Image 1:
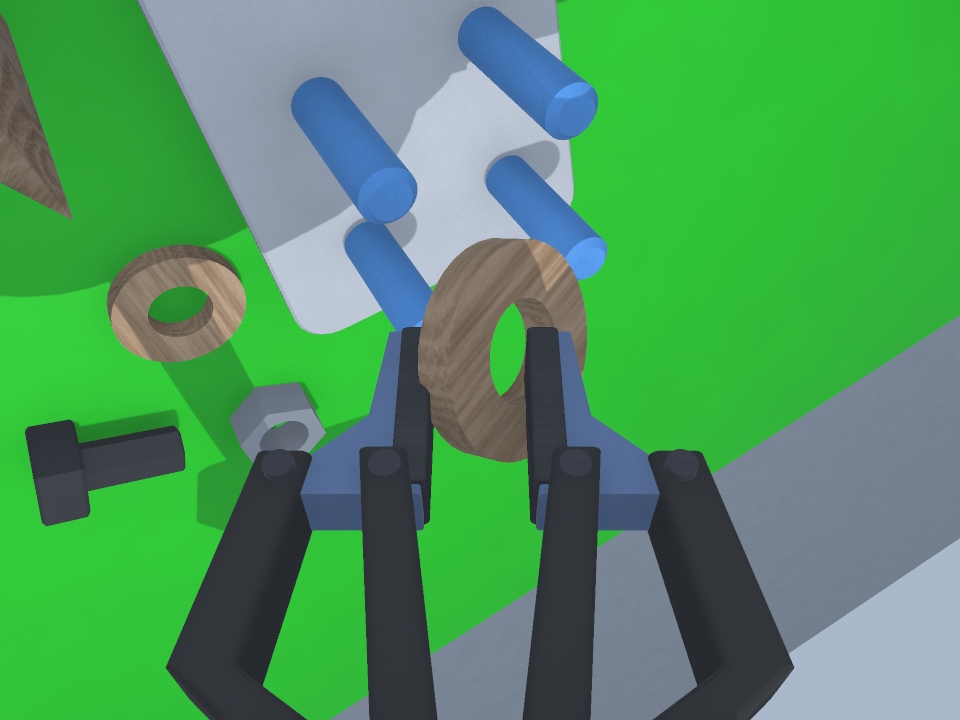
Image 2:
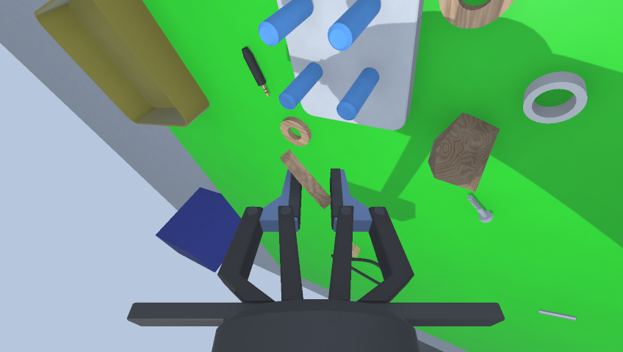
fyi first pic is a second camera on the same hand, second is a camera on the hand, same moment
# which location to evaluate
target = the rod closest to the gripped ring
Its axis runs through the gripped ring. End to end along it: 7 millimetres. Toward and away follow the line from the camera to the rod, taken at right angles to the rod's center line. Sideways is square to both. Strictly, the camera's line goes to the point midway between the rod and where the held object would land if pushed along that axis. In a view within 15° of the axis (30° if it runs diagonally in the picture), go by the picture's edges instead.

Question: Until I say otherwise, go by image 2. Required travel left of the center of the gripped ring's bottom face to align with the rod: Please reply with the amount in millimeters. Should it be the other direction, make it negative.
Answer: 4
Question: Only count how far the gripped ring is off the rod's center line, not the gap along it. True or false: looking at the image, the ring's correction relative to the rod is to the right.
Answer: False
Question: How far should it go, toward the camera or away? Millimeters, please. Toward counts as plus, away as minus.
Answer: +2 mm
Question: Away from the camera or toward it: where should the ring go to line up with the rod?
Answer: Toward it
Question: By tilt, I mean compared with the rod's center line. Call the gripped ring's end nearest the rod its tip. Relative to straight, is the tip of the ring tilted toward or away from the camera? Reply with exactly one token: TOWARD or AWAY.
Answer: TOWARD
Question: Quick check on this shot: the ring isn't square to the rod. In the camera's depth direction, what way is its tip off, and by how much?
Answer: Toward the camera, 32°
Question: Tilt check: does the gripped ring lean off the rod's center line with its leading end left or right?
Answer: right
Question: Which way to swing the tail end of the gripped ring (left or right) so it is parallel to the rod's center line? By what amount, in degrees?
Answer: 16 degrees right
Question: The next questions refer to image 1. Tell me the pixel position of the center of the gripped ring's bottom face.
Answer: [493, 347]
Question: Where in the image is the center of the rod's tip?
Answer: [391, 201]
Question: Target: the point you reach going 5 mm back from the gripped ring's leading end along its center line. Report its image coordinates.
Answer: [516, 350]
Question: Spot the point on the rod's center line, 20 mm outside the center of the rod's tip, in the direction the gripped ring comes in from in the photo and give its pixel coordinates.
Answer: [431, 254]
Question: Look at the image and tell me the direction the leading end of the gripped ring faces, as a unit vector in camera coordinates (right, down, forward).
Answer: [-0.76, -0.12, 0.64]
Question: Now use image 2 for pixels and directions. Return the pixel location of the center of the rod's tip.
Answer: [345, 113]
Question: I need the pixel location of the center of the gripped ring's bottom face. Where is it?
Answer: [311, 175]
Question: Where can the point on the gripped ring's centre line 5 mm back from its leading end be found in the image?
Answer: [304, 181]
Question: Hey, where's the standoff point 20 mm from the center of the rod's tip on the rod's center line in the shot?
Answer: [331, 133]
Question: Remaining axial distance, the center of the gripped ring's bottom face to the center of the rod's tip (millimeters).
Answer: 51 mm
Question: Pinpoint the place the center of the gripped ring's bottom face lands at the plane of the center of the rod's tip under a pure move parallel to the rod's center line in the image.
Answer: [348, 118]
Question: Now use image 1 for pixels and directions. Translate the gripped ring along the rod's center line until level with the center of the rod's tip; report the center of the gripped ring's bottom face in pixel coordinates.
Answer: [377, 192]
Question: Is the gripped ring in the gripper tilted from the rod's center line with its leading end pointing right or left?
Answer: left
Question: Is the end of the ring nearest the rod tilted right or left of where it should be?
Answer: left
